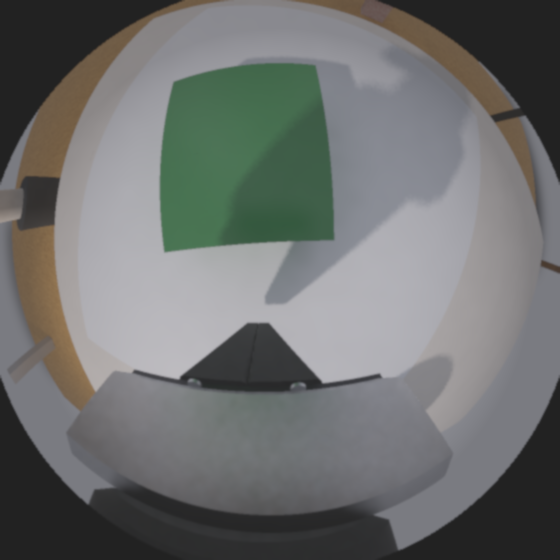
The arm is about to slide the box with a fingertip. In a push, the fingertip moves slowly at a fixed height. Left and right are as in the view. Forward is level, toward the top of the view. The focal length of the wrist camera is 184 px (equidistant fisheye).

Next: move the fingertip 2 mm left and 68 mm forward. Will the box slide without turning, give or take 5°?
Yes

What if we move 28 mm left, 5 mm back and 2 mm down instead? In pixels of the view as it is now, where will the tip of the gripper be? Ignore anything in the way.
(218, 330)

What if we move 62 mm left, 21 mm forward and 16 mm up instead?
(153, 303)
